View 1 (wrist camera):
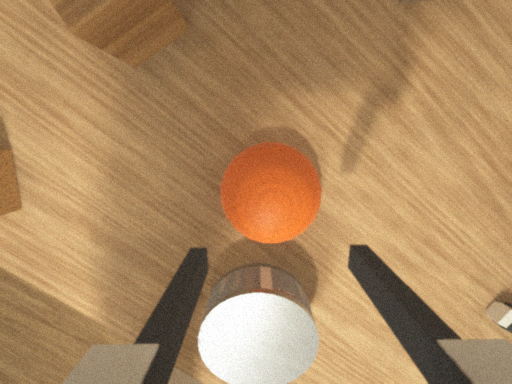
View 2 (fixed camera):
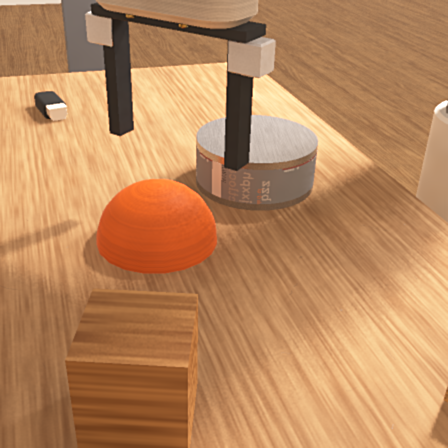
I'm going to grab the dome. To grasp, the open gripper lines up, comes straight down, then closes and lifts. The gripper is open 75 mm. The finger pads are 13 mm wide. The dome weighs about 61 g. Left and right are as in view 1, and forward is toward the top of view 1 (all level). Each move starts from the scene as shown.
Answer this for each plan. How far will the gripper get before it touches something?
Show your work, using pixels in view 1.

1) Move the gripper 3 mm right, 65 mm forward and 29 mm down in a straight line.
Path of the gripper's tip: (278, 257) to (281, 131)
Height above the table: 52 mm to 23 mm
Nothing is in the way.
Answer: All the way

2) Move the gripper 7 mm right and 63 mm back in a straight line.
Path of the gripper's tip: (278, 257) to (287, 350)
Height above the table: 52 mm to 52 mm
Nothing is in the way.
Answer: All the way

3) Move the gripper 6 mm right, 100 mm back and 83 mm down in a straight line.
Path of the gripper's tip: (278, 257) to (273, 300)
Height above the table: 52 mm to -31 mm
After 49 mm, a finger hits the can at (221, 303).
Answer: About 49 mm

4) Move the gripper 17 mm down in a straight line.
Path of the gripper's tip: (278, 257) to (275, 242)
Height above the table: 52 mm to 36 mm
Nothing is in the way.
Answer: All the way
